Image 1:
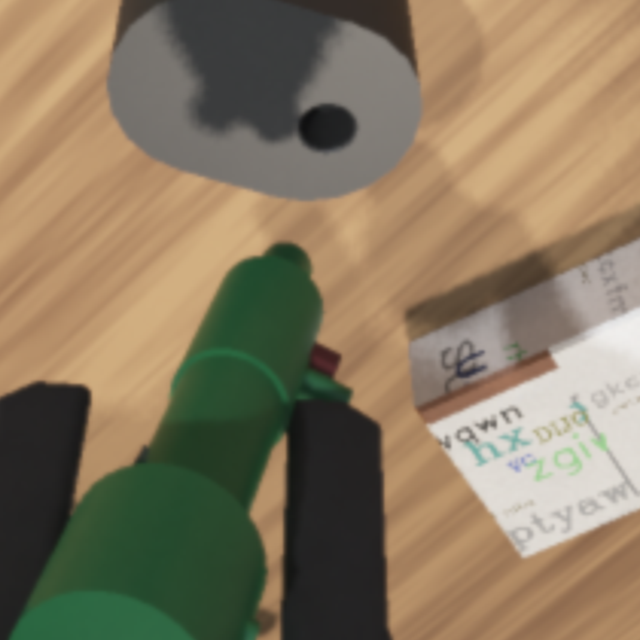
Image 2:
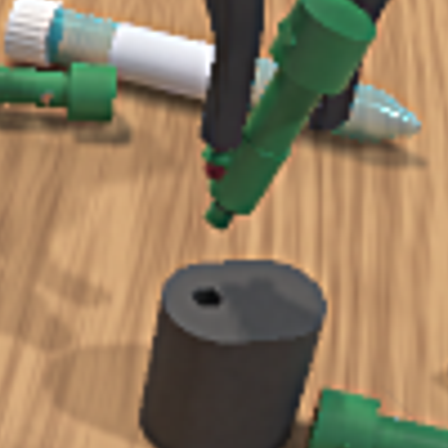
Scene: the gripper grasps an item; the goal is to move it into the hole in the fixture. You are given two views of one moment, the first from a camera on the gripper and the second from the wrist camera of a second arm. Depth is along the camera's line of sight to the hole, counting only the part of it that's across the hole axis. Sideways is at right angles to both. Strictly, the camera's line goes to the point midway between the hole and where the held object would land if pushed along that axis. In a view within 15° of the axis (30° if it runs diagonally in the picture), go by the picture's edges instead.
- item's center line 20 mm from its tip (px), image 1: (226, 412)
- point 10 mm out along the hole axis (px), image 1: (330, 201)
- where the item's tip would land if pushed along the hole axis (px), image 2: (206, 271)

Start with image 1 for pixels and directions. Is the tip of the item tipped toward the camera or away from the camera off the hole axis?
away

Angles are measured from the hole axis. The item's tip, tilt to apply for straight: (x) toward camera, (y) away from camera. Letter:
x
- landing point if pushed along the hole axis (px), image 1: (286, 177)
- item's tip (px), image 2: (216, 221)
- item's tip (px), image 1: (287, 264)

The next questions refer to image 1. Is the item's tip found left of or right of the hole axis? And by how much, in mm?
4.0 mm left

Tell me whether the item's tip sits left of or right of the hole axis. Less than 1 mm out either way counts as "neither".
left
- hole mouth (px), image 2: (207, 296)
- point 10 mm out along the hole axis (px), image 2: (216, 252)
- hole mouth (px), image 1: (327, 128)

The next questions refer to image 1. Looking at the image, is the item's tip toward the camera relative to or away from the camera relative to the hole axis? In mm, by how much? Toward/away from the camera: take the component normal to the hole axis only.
5.6 mm away
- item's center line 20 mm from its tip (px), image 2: (268, 134)

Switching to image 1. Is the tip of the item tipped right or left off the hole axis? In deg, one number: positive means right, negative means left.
14
